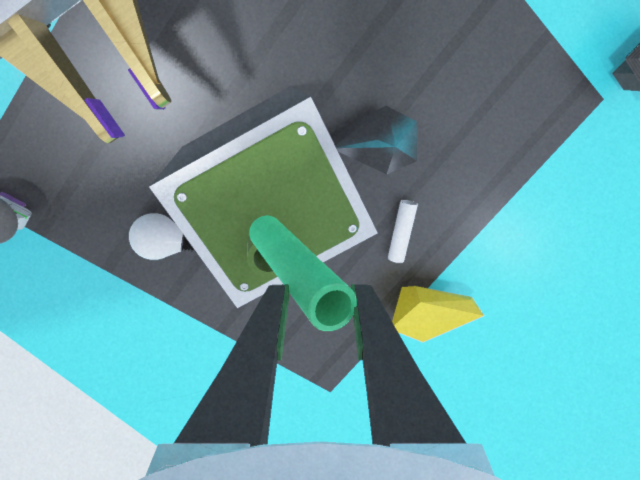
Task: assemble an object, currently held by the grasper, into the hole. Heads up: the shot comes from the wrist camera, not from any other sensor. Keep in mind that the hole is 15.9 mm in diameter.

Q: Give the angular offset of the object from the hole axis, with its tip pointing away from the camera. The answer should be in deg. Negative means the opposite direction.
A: 3.1

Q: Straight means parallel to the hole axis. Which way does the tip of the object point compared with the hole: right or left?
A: Left

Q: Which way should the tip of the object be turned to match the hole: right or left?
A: Right

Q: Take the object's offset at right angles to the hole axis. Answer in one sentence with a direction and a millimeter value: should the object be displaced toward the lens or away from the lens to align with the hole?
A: It should be displaced 20 mm away from the lens.

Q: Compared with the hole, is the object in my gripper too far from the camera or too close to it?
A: It's too close to the camera.
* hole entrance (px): (268,258)
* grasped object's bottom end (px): (265,231)
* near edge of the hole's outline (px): (267,244)
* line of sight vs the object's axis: 22.1°
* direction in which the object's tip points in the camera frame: [-0.36, -0.30, 0.88]
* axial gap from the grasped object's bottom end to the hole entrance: 15 mm
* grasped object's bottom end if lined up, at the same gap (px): (270,270)
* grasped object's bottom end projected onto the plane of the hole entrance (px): (264,221)
